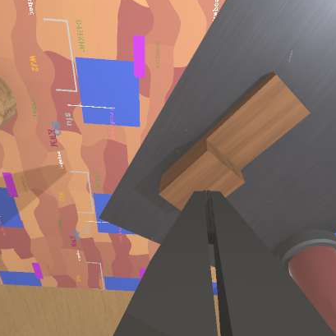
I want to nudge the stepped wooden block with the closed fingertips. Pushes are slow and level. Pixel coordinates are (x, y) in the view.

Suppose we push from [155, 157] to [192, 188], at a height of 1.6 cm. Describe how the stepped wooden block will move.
It slides, and turns counterclockwise by about 25° (seen from above).
